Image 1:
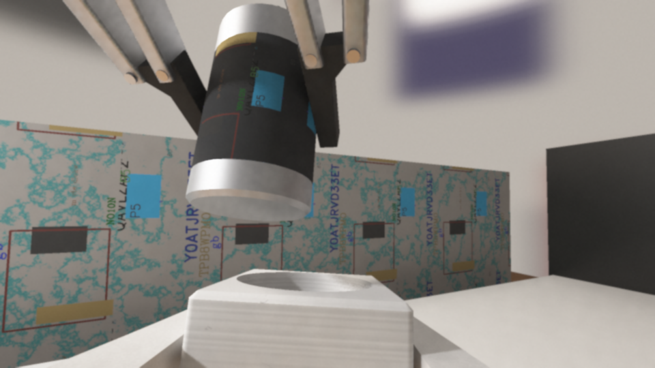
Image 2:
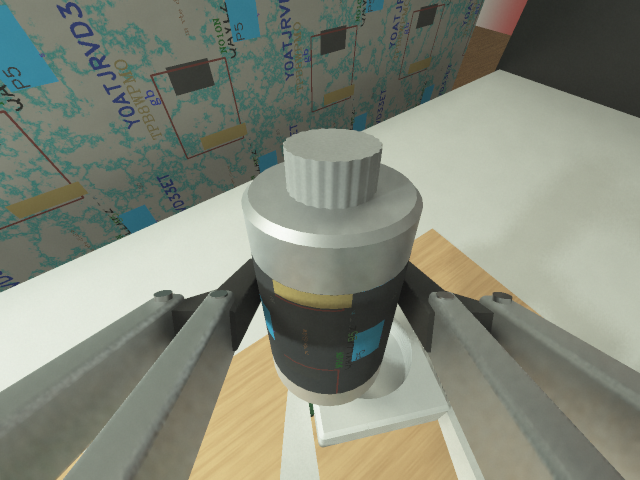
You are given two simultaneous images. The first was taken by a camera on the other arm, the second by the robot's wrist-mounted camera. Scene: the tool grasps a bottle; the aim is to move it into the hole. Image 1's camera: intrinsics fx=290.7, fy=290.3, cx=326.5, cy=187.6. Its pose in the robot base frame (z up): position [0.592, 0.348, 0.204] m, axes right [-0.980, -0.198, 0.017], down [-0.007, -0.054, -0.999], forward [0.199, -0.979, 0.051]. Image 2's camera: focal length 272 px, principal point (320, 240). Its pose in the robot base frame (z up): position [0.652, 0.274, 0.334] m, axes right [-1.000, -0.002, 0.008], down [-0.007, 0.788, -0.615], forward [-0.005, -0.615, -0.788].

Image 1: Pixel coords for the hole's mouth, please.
(305, 279)
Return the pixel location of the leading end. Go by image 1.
(250, 210)
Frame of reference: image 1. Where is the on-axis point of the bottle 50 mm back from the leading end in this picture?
(264, 106)
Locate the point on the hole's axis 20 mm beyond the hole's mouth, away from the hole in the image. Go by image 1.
(308, 233)
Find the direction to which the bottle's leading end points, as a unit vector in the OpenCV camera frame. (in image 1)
[-0.05, 0.96, -0.29]
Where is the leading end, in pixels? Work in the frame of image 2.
(327, 349)
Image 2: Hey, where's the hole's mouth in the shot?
(361, 343)
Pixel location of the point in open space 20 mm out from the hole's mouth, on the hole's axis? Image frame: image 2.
(366, 326)
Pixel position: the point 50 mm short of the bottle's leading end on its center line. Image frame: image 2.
(329, 274)
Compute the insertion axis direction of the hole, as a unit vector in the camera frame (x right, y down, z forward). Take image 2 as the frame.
[-0.02, 0.72, 0.70]
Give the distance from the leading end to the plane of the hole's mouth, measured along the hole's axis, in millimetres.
27.8 mm
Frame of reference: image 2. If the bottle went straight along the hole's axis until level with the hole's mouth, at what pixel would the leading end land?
(325, 372)
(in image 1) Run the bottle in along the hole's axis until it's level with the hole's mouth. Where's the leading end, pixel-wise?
(243, 280)
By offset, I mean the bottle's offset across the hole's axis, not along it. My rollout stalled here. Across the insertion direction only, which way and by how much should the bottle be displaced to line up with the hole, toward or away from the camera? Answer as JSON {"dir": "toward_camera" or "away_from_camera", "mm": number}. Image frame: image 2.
{"dir": "away_from_camera", "mm": 21.0}
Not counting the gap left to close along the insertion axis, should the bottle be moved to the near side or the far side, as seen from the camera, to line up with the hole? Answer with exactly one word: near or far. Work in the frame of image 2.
far
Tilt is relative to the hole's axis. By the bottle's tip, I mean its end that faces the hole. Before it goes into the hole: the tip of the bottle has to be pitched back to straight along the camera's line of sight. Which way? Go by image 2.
Away from the lens
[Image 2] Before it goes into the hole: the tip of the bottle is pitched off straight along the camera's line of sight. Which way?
Toward the lens
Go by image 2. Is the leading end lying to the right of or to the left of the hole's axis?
left
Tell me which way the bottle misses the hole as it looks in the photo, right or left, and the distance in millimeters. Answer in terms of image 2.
Left, 16.7 millimeters
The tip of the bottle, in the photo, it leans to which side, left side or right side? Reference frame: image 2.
right
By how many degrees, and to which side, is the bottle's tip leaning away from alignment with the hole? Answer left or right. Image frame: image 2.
2.9 degrees, right
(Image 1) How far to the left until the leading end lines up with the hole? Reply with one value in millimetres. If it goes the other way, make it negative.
-25.7
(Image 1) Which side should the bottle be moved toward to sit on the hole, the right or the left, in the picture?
right
